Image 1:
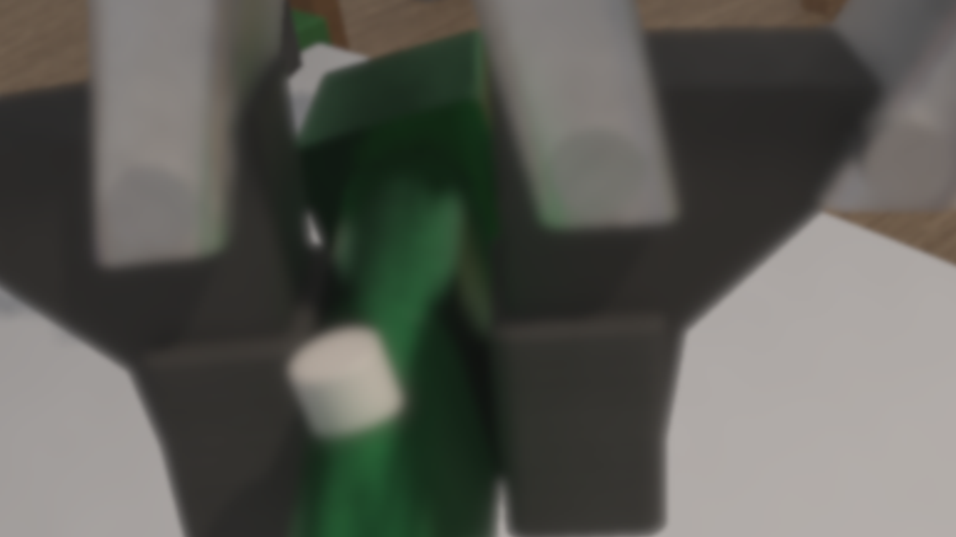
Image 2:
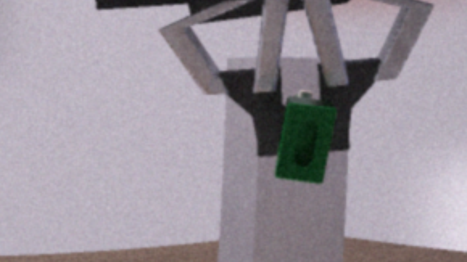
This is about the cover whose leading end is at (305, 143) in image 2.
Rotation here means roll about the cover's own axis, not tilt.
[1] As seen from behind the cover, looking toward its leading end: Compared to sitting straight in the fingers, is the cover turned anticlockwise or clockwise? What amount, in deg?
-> 12.3° anticlockwise

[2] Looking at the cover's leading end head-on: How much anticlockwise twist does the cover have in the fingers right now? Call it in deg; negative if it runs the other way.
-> -12.3

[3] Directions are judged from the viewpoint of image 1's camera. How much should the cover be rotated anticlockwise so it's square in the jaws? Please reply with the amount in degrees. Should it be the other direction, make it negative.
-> -12.3

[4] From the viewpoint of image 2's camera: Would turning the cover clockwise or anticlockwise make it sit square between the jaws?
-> Anticlockwise
